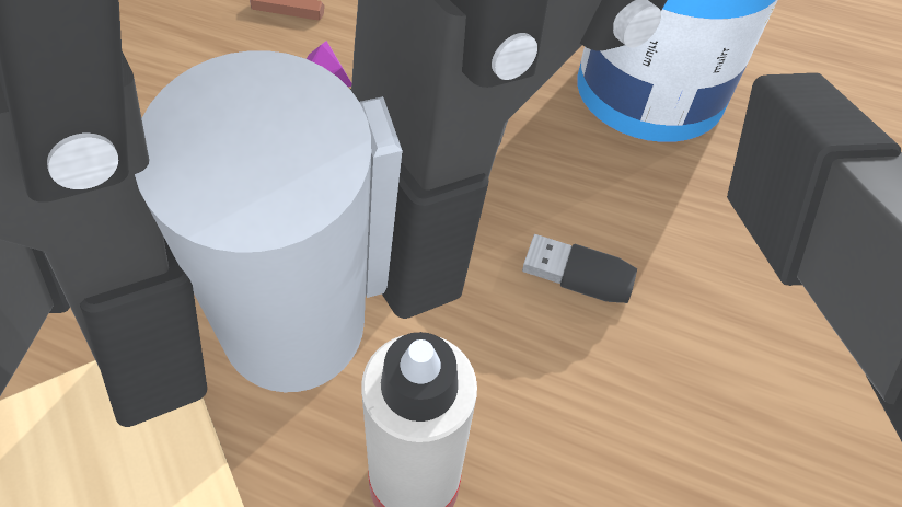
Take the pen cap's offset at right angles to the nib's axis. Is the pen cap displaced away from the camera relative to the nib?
No

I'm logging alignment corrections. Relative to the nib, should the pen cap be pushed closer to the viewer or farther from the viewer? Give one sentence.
It should be pushed farther from the viewer.

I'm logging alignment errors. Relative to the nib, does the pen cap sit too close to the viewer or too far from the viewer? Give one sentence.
It sits too close to the viewer.

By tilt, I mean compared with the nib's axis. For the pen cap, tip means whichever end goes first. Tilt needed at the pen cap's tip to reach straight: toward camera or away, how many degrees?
Toward, 11°

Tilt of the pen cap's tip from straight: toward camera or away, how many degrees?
Away, 11°

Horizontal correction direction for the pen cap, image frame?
right

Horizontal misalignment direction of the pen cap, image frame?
left

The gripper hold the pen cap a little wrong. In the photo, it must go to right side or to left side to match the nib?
Right side

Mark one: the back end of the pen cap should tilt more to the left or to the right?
left

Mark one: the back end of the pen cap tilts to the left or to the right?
right
